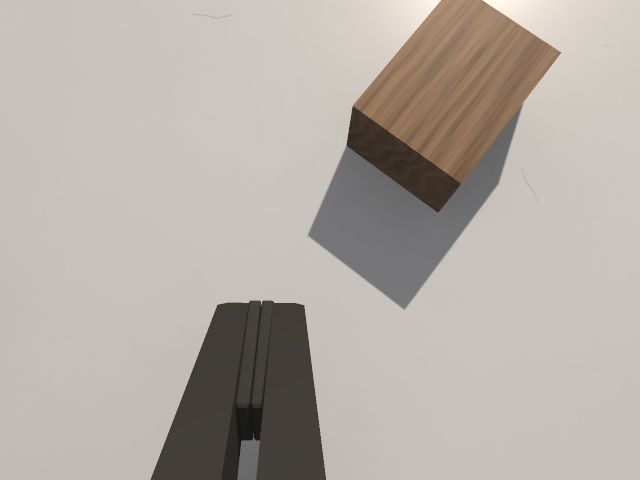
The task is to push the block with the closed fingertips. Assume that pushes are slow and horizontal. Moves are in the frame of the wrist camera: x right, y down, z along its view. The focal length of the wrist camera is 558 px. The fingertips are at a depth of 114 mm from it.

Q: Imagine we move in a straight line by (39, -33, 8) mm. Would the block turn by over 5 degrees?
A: Yes

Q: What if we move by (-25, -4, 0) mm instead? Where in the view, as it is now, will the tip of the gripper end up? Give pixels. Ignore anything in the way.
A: (139, 296)

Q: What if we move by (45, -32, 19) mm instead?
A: (459, 173)
